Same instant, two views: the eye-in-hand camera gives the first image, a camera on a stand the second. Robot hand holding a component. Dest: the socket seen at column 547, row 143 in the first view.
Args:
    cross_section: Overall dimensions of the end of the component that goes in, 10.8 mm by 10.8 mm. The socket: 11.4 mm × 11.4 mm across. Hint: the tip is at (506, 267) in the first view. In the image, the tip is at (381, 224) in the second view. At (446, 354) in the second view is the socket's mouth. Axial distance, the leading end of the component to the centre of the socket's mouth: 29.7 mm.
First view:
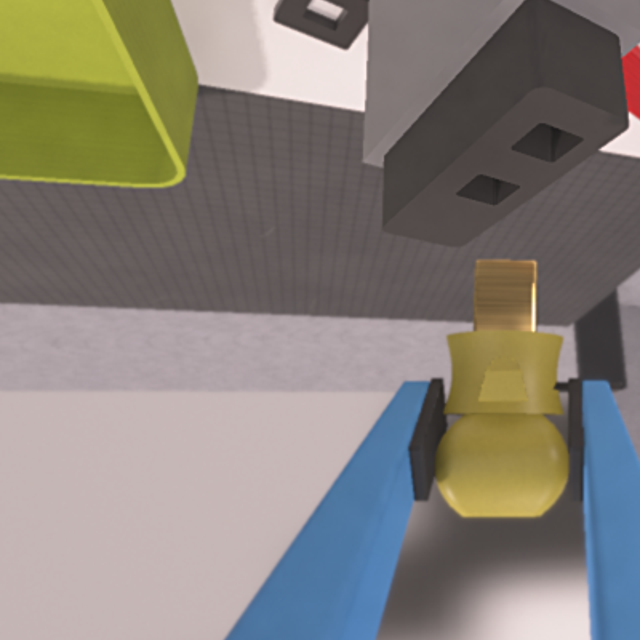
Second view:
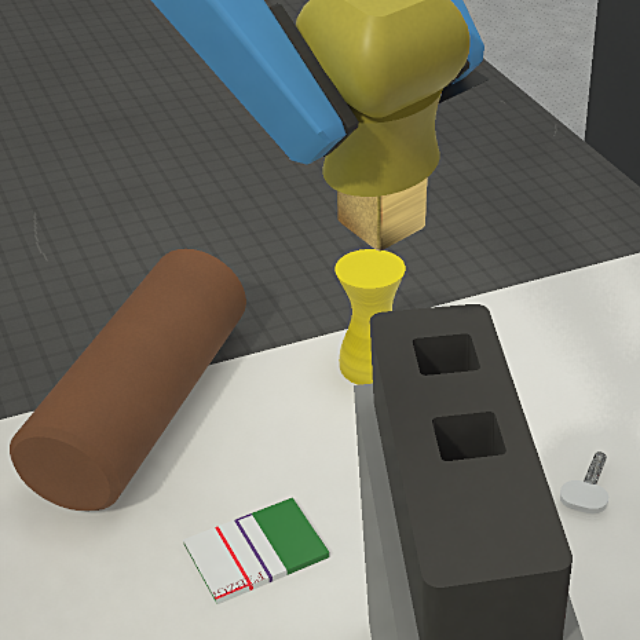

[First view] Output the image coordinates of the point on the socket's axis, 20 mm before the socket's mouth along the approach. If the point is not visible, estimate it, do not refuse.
(553, 231)
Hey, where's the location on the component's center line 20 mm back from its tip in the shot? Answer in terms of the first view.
(504, 378)
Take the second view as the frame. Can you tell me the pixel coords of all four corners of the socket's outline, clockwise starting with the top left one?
(411, 338), (469, 333), (481, 369), (420, 376)
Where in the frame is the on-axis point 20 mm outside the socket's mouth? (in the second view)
(446, 265)
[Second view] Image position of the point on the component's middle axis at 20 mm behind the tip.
(382, 123)
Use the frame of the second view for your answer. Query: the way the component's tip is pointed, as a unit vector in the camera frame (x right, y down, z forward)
[-0.12, 0.66, 0.75]
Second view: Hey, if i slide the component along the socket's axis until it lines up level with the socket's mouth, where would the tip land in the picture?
(386, 360)
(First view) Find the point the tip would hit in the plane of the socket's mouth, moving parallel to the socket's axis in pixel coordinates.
(500, 127)
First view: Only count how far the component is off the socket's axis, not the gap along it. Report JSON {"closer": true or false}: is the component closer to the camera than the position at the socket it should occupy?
{"closer": true}
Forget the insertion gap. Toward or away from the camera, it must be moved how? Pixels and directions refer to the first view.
Away from the camera
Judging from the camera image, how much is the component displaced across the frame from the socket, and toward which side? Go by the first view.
9.1 mm toward the left
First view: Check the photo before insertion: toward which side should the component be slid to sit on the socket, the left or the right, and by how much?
The right, 9.1 mm
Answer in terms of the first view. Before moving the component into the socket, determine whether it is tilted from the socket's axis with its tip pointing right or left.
Right
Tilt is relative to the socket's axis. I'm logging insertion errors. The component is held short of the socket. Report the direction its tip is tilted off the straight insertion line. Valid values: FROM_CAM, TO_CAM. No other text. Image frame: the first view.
TO_CAM
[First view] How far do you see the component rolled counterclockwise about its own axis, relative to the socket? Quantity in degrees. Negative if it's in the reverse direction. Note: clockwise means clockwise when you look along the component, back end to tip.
34
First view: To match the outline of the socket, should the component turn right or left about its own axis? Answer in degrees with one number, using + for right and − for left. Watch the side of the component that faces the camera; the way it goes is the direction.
34
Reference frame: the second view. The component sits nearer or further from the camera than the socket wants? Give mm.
Nearer, 1.7 mm.
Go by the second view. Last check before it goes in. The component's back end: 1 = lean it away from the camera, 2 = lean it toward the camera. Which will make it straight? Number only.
1
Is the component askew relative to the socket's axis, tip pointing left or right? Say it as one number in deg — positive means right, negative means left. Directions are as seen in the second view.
-2
